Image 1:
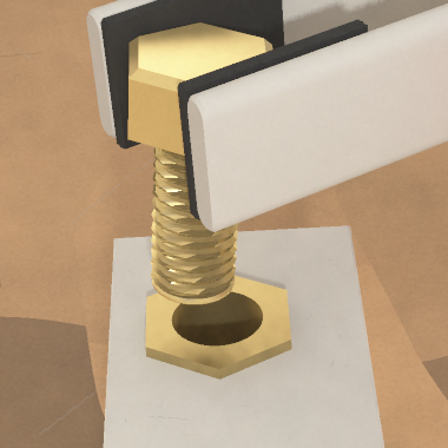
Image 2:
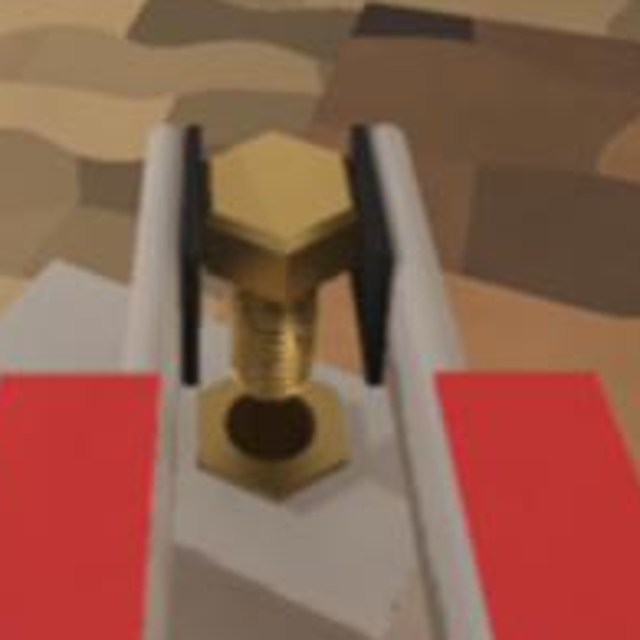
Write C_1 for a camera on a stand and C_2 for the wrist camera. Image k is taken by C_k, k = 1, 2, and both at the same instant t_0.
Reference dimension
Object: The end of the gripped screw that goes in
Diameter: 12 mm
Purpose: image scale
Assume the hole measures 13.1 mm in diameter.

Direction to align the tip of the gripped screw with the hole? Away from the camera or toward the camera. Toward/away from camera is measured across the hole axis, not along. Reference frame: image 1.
Away

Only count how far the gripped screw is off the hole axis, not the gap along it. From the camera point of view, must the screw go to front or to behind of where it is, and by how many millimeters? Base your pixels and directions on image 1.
To behind, 1.4 mm

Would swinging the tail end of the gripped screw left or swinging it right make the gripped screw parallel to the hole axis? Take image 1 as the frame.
Left

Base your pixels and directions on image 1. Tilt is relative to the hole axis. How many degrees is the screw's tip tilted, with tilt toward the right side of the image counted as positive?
-5°

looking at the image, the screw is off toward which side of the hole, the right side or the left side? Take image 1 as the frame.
the left side

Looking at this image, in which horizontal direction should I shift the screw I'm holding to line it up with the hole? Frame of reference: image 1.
To the right.

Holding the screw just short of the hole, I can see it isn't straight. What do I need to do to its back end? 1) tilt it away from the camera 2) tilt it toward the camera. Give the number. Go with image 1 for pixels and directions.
2

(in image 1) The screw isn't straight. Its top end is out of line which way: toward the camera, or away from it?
away
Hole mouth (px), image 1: [217, 317]
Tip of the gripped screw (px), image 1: [192, 283]
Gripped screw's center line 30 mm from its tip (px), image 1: [200, 88]
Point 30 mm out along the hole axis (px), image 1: [206, 136]
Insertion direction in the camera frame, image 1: [0.08, 0.79, 0.61]
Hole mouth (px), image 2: [270, 423]
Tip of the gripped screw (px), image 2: [272, 366]
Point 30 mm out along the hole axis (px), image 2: [275, 258]
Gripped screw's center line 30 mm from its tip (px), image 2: [277, 211]
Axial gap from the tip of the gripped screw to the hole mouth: 7.3 mm
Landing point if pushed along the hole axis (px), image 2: [270, 403]
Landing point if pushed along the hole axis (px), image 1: [195, 325]

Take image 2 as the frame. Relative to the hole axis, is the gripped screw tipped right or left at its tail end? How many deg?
0°

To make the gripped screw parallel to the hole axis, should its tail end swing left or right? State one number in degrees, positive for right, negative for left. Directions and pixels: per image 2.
0
